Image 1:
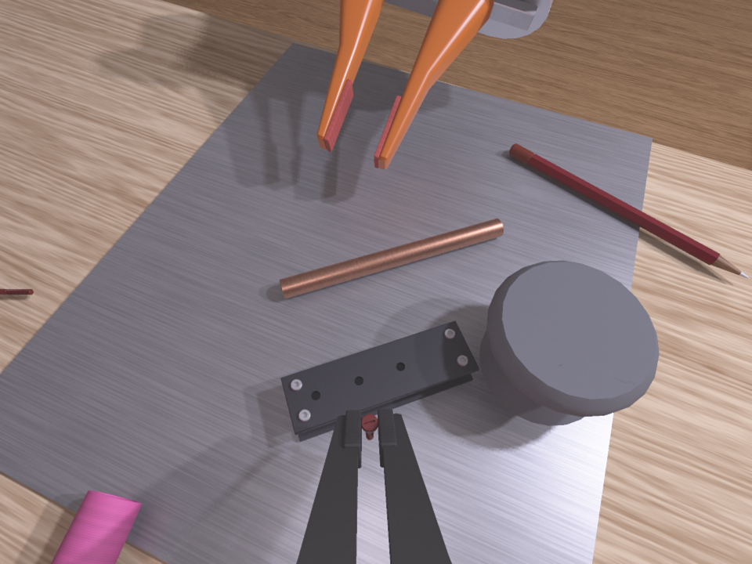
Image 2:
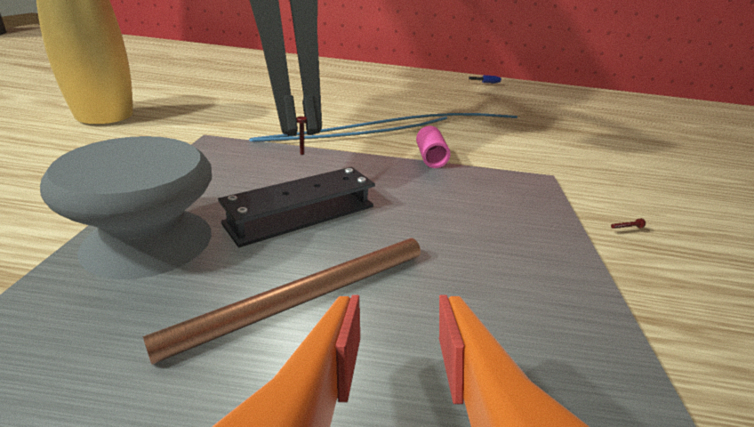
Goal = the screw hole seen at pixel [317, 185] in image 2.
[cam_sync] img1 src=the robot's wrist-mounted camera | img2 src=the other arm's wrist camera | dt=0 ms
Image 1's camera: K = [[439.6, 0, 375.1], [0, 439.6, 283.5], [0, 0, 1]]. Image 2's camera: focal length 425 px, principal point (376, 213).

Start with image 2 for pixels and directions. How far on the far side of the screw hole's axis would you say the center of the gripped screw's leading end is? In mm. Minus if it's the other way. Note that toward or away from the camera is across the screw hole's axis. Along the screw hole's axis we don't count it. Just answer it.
23

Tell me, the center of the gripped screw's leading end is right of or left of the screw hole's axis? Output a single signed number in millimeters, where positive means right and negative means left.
-8
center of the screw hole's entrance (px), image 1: (358, 380)
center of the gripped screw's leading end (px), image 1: (369, 436)
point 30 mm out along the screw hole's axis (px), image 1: (357, 354)
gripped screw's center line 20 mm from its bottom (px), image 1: (369, 423)
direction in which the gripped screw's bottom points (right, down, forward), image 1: [-0.01, 0.50, 0.86]
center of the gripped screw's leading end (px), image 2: (302, 154)
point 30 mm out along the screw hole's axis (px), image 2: (317, 132)
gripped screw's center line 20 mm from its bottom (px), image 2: (301, 120)
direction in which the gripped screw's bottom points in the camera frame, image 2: [-0.08, 0.85, 0.52]
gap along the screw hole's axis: 8 mm
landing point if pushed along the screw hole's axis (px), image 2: (302, 167)
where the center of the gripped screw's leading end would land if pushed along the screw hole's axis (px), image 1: (369, 440)

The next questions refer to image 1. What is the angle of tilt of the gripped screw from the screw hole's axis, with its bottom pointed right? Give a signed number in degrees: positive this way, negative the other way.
0
